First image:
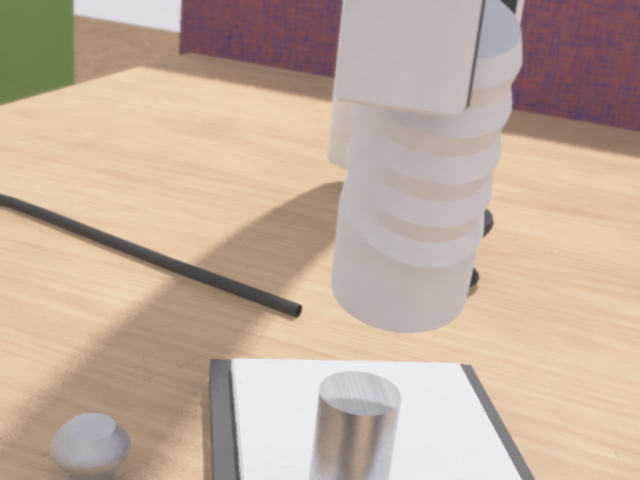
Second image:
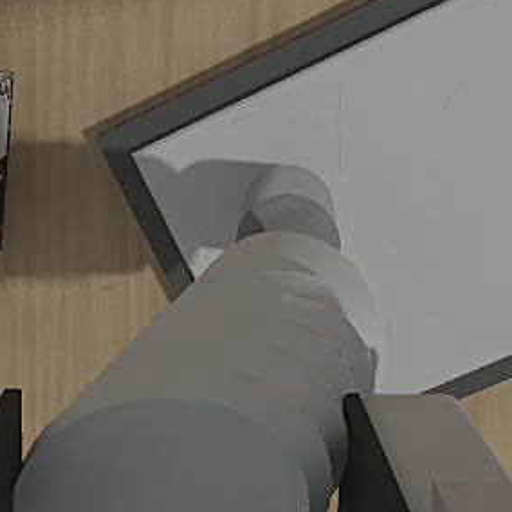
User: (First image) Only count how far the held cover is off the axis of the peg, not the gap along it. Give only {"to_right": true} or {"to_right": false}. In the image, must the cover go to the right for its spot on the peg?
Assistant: {"to_right": false}

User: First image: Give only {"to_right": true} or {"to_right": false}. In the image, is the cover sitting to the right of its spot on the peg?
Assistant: {"to_right": true}

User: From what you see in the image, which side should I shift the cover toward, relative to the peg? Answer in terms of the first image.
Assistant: The left

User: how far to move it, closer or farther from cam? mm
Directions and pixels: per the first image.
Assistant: farther, 1.3 mm

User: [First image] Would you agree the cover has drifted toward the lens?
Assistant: Yes

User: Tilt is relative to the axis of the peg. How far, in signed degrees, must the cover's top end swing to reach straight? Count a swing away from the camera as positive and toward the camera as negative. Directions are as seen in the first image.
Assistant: +14°

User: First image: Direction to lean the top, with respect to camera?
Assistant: Away from the camera.
